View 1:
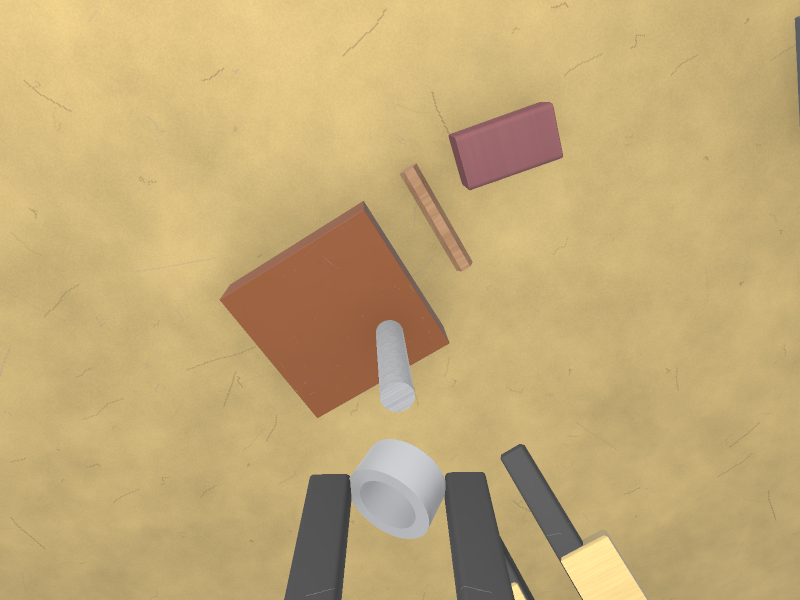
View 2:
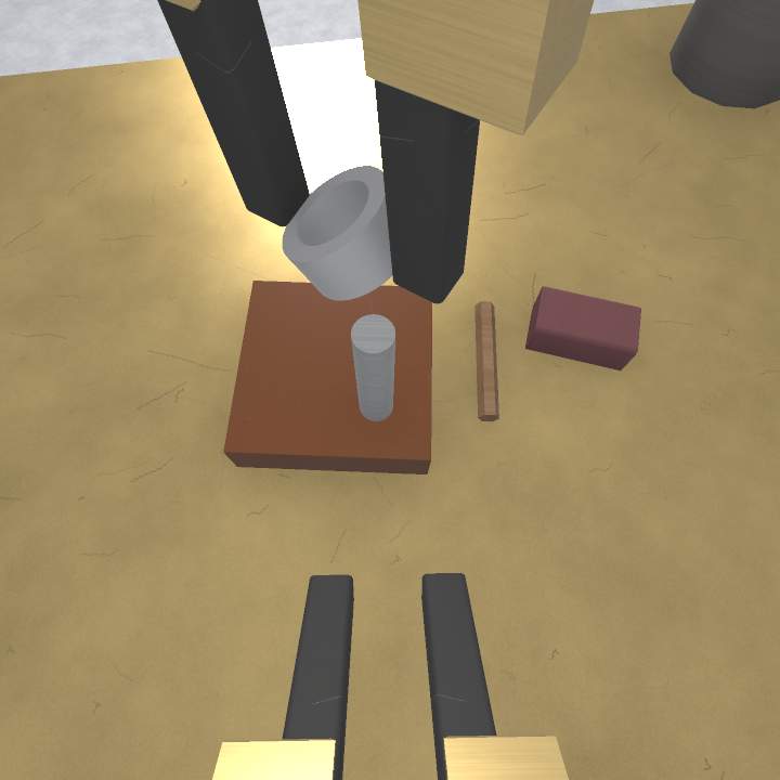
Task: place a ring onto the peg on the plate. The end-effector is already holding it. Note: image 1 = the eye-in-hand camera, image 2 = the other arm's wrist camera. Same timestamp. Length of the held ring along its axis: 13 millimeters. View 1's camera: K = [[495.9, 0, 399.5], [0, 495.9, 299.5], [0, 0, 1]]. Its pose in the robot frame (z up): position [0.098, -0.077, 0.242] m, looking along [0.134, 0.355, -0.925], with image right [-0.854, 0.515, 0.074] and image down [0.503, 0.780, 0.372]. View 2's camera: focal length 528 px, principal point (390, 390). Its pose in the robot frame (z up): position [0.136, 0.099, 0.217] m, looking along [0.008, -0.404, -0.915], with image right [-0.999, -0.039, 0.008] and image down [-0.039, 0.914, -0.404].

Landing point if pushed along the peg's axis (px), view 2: (369, 338)
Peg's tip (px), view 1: (397, 397)
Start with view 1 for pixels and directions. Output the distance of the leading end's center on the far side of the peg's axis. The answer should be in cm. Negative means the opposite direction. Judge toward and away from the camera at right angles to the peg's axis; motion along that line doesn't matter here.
+0.2
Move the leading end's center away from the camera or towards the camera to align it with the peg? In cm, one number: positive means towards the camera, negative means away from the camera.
+0.2
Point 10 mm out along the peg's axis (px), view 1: (399, 412)
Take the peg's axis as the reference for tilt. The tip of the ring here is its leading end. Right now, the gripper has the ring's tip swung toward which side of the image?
Right
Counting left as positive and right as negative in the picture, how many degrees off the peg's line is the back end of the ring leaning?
32°
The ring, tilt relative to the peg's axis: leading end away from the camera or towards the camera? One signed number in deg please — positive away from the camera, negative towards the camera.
-6
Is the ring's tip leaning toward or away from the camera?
It's leaning toward the camera.
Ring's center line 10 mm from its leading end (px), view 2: (340, 223)
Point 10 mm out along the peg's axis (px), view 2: (372, 315)
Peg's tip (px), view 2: (373, 333)
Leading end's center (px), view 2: (364, 254)
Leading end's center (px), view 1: (406, 472)
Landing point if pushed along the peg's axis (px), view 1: (397, 401)
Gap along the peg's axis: 4.0 cm
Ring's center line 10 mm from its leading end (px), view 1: (392, 496)
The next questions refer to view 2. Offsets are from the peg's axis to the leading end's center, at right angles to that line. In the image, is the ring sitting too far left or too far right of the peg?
Left
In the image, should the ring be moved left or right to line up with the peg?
Right
